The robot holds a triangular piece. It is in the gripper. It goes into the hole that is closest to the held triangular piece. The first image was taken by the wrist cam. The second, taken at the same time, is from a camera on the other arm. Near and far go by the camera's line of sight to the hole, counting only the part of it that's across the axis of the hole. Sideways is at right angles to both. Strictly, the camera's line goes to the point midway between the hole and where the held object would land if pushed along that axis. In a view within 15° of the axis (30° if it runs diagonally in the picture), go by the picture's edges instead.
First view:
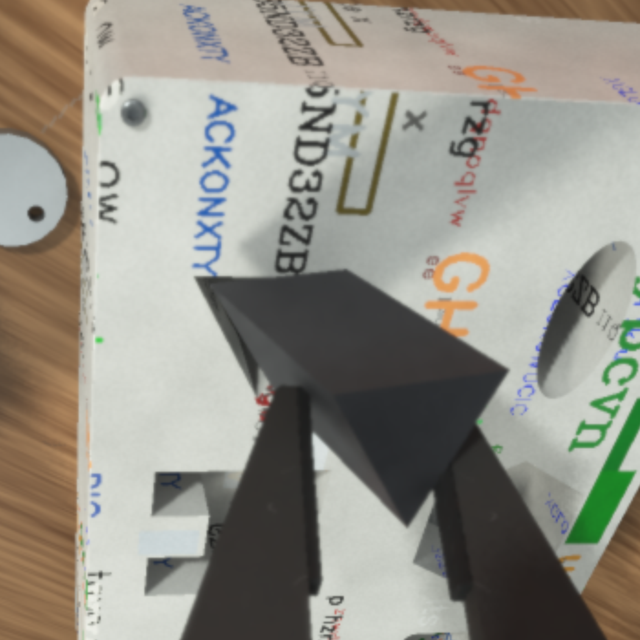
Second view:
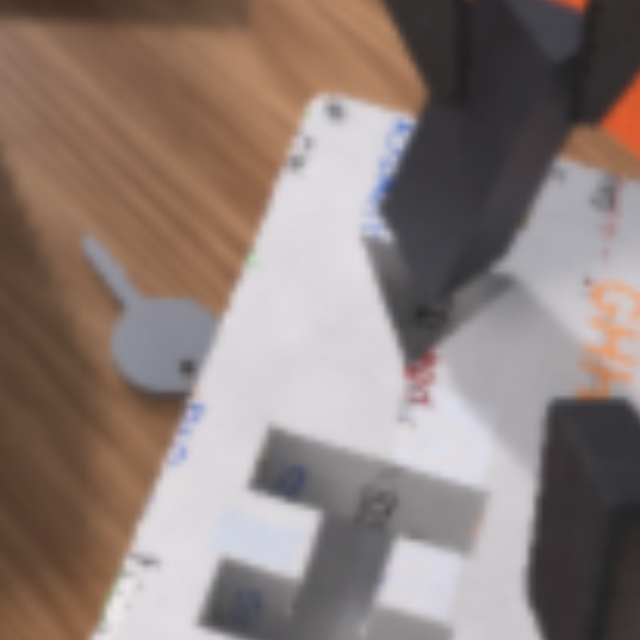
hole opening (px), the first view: (270, 320)
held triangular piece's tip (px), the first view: (278, 317)
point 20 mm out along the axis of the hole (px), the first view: (290, 378)
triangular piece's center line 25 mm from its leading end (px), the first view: (331, 362)
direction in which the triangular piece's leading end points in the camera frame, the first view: [-0.29, -0.48, 0.83]
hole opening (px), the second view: (429, 292)
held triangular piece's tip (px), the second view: (438, 257)
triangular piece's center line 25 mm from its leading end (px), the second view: (488, 155)
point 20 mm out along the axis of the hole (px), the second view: (449, 225)
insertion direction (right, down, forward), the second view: [-0.03, 0.65, 0.76]
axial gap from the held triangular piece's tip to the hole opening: 5.6 mm
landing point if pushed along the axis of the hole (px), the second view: (432, 275)
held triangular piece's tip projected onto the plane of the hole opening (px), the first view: (272, 302)
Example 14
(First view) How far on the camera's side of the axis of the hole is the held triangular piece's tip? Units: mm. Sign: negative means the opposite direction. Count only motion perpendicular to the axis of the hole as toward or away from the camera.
+3.8
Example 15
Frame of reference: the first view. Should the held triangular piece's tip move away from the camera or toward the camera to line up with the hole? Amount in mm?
3.8 mm away
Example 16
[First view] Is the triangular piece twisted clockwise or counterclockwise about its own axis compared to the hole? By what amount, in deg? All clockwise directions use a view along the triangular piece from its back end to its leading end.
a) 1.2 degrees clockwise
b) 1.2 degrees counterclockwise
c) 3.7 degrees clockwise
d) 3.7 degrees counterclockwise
d
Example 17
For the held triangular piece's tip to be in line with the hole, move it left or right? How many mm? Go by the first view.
1.6 mm left
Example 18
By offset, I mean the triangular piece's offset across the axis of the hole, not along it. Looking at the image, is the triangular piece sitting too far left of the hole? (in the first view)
No
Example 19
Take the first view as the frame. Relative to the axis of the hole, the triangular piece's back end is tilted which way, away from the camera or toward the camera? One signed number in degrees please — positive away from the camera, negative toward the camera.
-9.0
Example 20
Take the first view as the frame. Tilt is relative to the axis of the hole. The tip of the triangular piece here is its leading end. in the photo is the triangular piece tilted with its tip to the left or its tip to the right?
left
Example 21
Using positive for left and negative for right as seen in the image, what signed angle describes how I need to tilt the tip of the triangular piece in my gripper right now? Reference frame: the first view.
-13.5°
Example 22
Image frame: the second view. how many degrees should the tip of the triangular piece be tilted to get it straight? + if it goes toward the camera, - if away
-14.0°
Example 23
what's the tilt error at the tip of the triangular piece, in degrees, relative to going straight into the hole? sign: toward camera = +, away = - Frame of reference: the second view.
+14.0°
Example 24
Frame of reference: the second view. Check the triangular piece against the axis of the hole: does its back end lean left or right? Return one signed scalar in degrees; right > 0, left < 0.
+8.1
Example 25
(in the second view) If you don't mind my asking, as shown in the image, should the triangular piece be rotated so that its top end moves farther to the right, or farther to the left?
Its top end should move 8.1° farther to the left.
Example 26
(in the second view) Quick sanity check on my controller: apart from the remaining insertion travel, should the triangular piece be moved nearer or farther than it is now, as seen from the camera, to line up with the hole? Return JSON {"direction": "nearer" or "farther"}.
{"direction": "nearer"}
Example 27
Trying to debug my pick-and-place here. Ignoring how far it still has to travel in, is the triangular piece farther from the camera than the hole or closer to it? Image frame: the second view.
Farther
